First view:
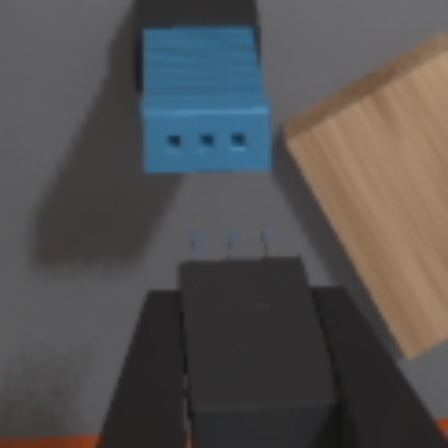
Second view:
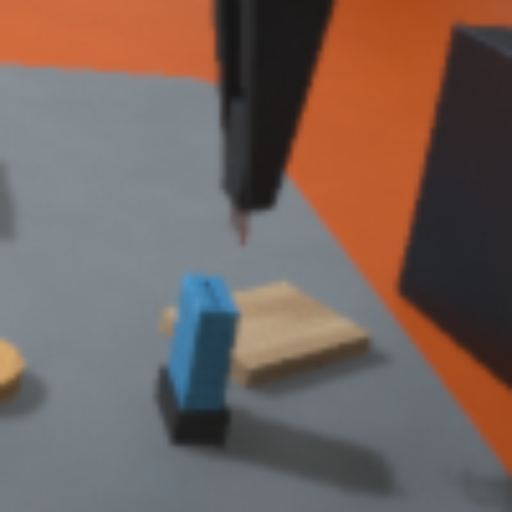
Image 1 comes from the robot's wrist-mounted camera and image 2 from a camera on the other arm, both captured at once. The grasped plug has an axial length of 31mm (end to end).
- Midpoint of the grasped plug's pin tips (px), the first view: (232, 235)
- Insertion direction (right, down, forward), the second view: [-0.12, 0.92, 0.37]
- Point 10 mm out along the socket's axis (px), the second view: (218, 253)
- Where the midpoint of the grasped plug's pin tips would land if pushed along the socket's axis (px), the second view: (227, 288)

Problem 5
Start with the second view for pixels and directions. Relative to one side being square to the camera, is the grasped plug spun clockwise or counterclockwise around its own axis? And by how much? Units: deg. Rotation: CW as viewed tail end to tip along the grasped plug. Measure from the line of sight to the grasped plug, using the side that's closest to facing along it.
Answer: Unclear from this view: somewhere between 1° counterclockwise and 49° counterclockwise. I'd look again from closer, or from another side.
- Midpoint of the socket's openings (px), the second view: (211, 292)

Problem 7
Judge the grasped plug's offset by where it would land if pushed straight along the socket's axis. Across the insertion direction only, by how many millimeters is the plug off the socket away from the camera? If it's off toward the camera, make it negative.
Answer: +4.0 mm

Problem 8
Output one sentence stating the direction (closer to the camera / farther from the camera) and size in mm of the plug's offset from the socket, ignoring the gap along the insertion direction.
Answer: The plug is 4.0 mm farther from the camera.
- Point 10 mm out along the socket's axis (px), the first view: (210, 186)
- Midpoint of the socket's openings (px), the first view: (206, 142)
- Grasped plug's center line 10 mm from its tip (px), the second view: (241, 195)
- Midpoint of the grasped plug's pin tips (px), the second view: (236, 235)

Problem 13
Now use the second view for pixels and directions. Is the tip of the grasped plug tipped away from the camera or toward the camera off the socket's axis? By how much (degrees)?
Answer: Toward, 1°
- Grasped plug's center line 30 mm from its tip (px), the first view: (265, 427)
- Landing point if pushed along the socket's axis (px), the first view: (224, 171)

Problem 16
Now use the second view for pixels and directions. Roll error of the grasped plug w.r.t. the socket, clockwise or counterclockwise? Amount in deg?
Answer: 0°
